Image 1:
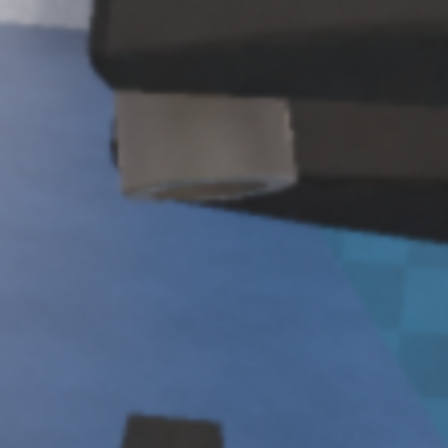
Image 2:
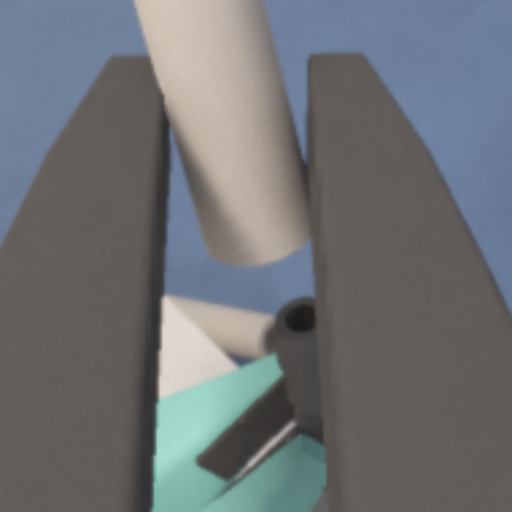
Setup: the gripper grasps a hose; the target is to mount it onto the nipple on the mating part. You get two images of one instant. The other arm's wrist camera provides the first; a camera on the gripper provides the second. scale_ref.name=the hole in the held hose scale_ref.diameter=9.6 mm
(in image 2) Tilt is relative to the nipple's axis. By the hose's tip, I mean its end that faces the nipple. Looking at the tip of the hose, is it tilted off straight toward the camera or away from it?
Toward
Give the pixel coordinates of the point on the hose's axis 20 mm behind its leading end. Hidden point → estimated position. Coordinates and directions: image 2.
(222, 86)
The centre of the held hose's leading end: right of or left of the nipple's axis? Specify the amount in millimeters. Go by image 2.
2.0 mm left
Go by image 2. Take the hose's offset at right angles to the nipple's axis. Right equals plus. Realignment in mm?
2.0 mm
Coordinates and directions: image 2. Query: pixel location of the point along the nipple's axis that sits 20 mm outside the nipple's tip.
(271, 201)
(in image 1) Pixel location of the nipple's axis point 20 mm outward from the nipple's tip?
(193, 153)
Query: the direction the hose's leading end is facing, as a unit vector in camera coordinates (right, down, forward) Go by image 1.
[0.08, 0.94, -0.34]
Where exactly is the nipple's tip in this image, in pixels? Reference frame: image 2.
(302, 318)
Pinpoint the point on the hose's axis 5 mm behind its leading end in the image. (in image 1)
(202, 126)
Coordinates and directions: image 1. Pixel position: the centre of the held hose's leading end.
(208, 190)
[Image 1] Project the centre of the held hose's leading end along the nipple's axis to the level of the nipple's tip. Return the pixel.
(193, 419)
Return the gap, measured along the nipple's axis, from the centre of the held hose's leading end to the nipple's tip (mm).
16.9
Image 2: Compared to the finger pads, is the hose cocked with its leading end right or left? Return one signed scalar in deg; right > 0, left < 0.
12.8
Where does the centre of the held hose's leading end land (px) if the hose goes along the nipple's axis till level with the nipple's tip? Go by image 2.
(289, 329)
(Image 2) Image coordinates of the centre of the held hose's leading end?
(262, 231)
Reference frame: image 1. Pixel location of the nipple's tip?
(174, 417)
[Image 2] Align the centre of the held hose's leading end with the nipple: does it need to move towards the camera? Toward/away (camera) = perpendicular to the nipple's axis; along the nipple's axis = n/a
no
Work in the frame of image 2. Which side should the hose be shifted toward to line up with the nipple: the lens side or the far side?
the far side
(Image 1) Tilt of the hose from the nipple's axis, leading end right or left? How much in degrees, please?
9.5° right
